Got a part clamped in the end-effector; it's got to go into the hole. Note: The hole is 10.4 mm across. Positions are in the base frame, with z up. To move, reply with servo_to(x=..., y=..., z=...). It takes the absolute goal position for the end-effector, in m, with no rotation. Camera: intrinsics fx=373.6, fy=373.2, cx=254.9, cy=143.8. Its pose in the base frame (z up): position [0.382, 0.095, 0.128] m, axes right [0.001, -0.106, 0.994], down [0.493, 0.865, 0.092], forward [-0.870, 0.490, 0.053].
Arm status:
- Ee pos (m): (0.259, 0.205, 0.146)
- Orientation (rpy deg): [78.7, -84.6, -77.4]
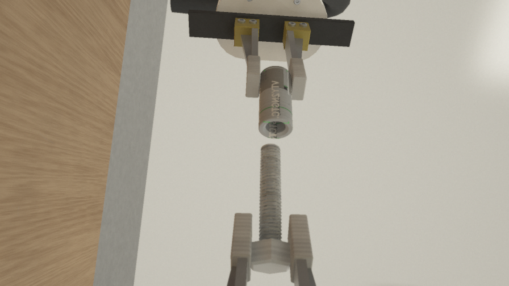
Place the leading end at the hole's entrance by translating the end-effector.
servo_to(x=0.248, y=0.200, z=0.148)
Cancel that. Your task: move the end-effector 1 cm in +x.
servo_to(x=0.269, y=0.205, z=0.146)
